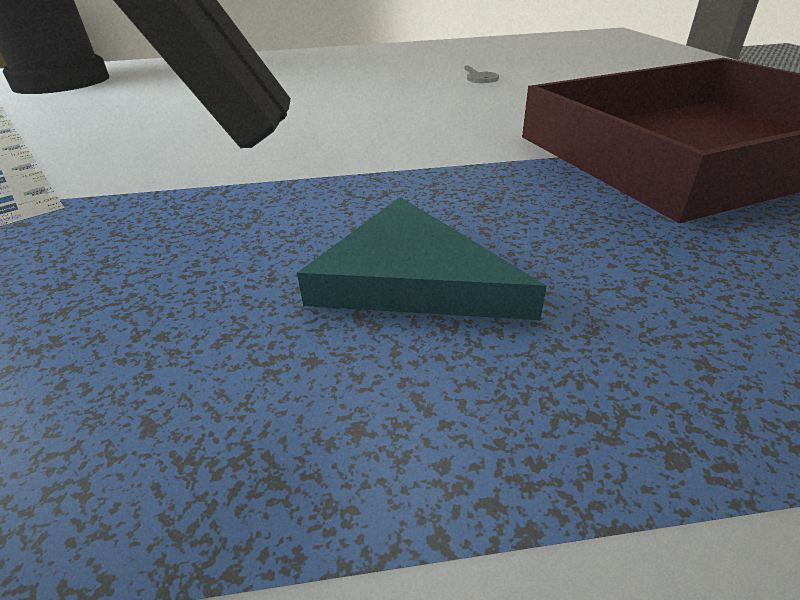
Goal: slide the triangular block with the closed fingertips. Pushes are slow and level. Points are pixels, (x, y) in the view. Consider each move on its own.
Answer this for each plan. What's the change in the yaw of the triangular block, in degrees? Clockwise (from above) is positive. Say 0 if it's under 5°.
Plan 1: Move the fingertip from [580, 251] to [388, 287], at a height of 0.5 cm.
48
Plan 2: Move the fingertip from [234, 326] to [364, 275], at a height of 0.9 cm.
23
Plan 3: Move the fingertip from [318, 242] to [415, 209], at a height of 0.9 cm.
17
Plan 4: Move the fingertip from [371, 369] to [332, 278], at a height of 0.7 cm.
27
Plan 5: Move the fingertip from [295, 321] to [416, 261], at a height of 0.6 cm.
34
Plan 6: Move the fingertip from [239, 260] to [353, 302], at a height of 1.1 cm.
-29
